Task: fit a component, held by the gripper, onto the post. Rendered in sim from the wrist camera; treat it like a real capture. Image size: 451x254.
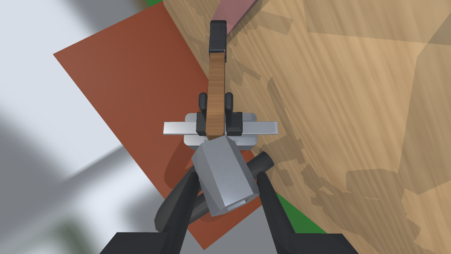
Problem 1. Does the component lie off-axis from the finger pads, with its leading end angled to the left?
yes

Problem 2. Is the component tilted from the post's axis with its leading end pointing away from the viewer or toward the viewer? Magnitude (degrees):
away, 9 degrees

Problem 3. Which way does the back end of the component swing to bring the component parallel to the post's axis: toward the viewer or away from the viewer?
away

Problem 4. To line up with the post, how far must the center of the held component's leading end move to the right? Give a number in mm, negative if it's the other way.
0.9

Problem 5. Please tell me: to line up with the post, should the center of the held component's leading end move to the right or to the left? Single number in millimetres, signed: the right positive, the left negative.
0.9
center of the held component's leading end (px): [213, 149]
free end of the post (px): [215, 137]
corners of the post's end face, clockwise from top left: [206, 134], [222, 134], [223, 140], [208, 140]
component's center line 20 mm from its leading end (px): [225, 176]
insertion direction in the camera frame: [0.00, -0.90, 0.43]
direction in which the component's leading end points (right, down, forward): [-0.39, -0.78, 0.49]
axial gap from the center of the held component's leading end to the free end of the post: 8.6 mm
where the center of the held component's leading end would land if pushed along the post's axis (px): [214, 137]
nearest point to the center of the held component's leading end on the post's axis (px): [215, 149]
